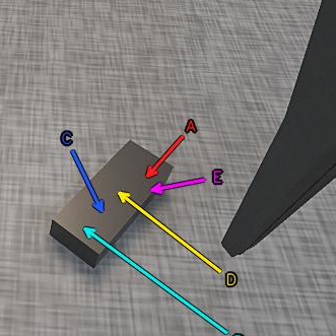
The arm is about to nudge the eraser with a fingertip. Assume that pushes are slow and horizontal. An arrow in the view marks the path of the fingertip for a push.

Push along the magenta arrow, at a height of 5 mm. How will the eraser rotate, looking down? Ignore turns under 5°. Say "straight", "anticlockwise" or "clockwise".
anticlockwise
